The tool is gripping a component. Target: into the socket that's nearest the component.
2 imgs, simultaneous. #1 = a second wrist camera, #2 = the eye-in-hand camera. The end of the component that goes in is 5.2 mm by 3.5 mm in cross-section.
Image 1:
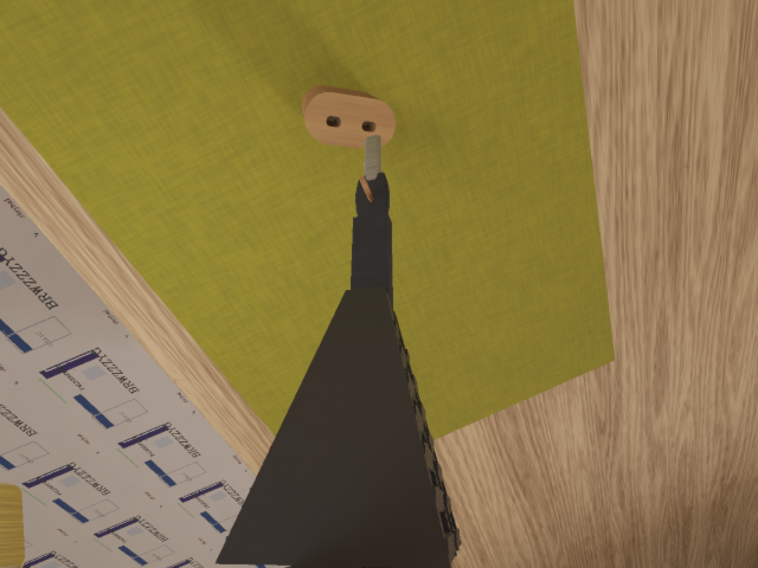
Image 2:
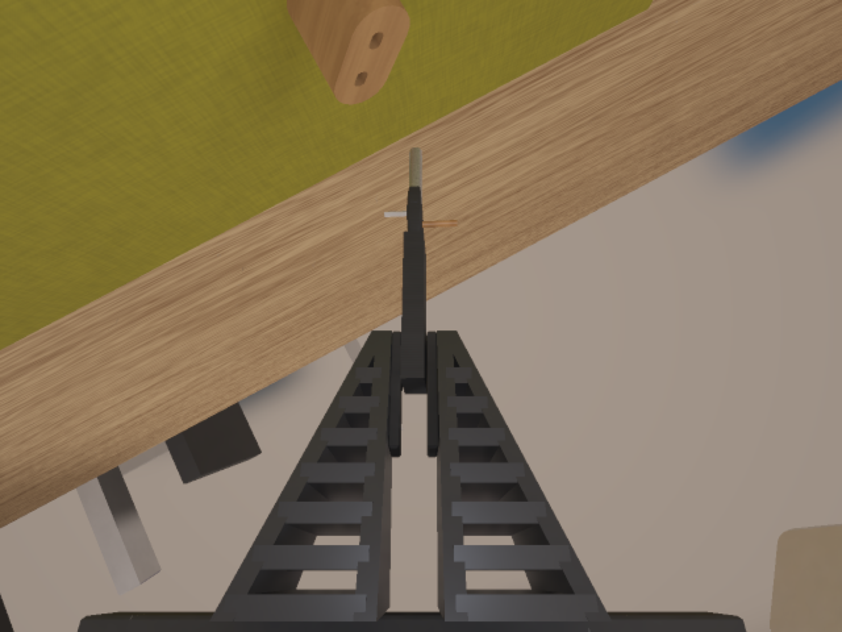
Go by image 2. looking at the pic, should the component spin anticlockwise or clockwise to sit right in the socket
clockwise
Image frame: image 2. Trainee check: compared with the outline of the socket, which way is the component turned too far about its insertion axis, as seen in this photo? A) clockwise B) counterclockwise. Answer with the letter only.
B
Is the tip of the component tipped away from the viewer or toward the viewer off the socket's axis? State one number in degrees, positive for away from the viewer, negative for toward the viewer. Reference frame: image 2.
27
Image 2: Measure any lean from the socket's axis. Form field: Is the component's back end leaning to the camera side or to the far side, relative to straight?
The back end leans 27° to the camera side.
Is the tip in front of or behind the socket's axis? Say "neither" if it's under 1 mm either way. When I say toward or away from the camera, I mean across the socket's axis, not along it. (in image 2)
in front
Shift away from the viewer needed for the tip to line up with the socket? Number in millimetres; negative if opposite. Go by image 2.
2.9
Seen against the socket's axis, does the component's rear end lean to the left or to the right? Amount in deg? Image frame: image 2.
21° left
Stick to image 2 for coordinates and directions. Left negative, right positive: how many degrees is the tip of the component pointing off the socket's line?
21°
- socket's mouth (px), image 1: (368, 126)
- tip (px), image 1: (373, 139)
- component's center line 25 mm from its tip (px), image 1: (372, 200)
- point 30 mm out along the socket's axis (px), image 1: (384, 141)
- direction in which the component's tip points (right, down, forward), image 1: [0.00, -0.88, 0.48]
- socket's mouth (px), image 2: (361, 79)
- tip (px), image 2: (415, 154)
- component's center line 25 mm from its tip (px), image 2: (415, 222)
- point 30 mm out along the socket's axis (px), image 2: (407, 160)
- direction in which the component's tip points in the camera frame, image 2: [0.00, -0.88, 0.48]
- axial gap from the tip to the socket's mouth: 31.2 mm
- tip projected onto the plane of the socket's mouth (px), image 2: (366, 68)
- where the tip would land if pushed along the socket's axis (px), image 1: (358, 124)
